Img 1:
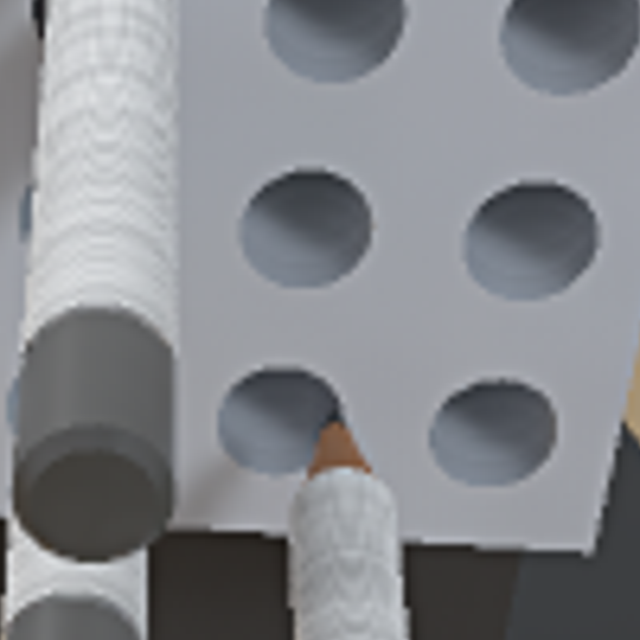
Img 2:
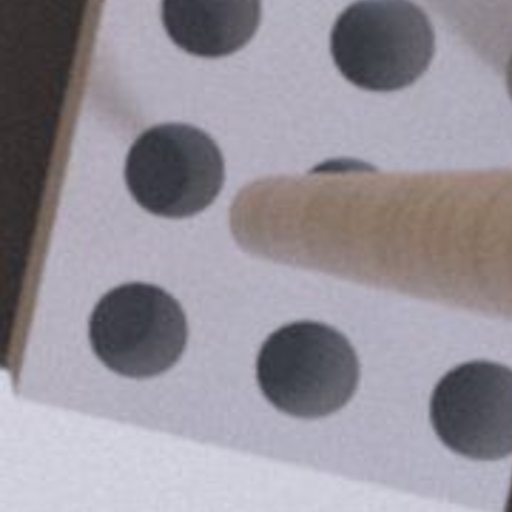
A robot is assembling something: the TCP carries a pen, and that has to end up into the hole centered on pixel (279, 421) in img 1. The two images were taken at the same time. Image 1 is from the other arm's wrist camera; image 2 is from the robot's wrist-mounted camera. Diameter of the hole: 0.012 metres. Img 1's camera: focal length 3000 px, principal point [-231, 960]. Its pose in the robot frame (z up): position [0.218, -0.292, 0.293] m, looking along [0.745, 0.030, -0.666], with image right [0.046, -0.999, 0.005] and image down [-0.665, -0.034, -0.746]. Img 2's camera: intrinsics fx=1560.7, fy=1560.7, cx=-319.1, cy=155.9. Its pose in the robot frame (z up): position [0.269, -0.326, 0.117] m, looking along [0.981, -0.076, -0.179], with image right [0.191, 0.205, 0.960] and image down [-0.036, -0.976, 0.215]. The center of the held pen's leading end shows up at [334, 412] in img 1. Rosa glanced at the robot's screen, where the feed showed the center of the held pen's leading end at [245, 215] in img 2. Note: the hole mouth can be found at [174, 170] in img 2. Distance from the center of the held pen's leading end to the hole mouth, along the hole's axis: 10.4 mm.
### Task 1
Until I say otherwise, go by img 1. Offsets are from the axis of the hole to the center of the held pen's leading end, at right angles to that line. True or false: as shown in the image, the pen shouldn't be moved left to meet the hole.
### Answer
False

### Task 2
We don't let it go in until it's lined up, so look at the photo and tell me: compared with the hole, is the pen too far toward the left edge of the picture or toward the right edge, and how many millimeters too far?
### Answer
Toward the right edge, 5 mm

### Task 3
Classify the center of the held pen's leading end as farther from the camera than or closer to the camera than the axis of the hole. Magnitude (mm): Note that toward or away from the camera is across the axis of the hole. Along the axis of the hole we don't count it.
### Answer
Closer, 7 mm

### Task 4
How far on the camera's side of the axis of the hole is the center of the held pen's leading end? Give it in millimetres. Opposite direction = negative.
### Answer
+7

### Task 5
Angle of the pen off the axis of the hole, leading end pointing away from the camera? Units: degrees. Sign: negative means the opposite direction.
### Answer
0.0
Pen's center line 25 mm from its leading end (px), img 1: [345, 567]
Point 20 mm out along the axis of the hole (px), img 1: [285, 538]
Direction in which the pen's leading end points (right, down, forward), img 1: [0.10, -0.66, 0.74]
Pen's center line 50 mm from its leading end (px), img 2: [351, 227]
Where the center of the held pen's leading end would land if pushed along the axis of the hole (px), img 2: [230, 213]
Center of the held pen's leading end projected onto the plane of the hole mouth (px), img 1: [329, 354]
